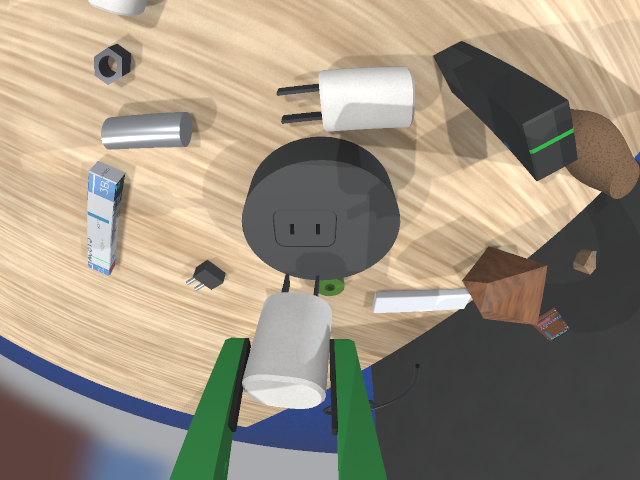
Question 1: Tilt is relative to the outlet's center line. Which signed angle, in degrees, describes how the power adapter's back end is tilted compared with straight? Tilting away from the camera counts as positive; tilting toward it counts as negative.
-9°
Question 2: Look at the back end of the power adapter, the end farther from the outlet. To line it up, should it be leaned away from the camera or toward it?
Away
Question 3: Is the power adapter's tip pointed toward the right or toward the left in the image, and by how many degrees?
Toward the right, 5°
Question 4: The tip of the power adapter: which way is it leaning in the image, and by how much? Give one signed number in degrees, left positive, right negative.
-5°
